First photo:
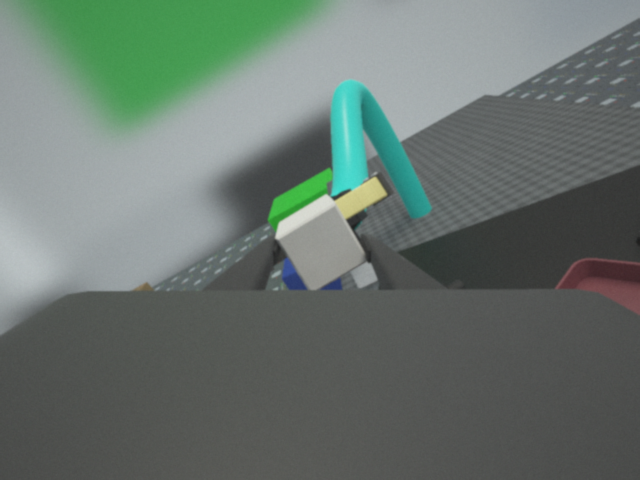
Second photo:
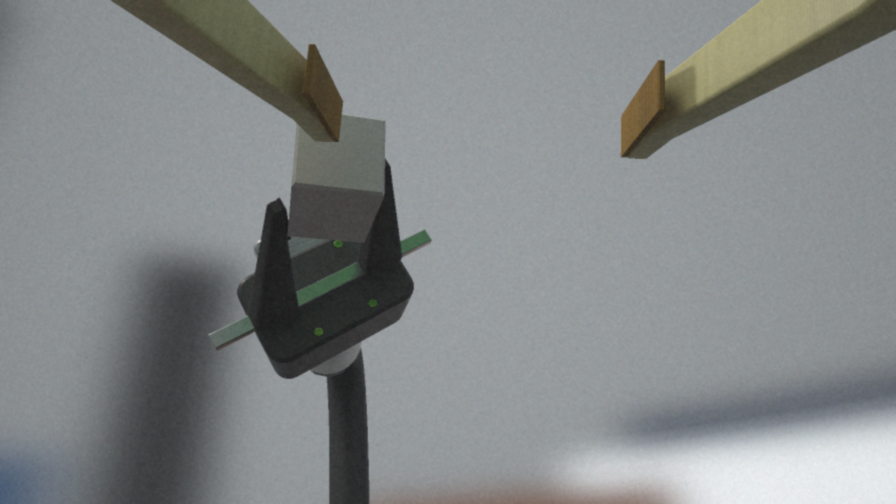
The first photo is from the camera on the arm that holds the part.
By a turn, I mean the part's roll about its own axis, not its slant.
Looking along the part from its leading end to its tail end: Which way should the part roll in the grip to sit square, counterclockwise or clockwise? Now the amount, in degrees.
Counterclockwise, 31 deg

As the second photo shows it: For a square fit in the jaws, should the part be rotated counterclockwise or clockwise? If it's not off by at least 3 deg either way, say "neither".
Counterclockwise

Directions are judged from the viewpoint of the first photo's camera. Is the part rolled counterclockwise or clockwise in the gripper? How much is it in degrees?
Counterclockwise, 31 deg

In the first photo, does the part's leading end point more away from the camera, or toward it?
Away
